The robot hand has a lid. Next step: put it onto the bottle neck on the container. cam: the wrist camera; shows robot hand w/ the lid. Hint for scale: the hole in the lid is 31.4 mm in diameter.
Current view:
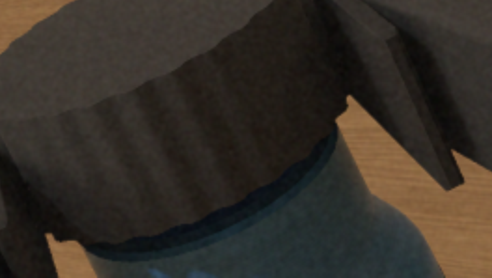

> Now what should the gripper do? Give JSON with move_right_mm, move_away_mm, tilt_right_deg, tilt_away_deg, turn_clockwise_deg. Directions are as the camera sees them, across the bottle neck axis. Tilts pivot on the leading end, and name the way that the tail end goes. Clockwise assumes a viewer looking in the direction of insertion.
{"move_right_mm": 0.0, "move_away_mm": -0.2, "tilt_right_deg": 0, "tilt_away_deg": 0, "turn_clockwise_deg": 0}
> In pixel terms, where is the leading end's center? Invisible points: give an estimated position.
(185, 139)
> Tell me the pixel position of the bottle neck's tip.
(201, 170)
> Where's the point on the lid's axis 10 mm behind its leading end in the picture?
(145, 57)
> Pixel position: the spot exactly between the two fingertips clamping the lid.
(153, 82)
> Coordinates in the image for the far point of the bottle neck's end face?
(177, 123)
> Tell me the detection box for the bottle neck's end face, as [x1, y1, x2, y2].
[79, 97, 329, 253]
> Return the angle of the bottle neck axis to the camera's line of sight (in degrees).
66.3
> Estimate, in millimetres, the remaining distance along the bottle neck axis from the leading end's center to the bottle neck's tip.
3.8 mm
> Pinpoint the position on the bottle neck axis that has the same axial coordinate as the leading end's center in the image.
(185, 140)
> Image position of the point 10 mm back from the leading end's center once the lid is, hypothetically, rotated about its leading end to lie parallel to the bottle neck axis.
(145, 57)
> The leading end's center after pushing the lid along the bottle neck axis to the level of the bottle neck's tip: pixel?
(200, 169)
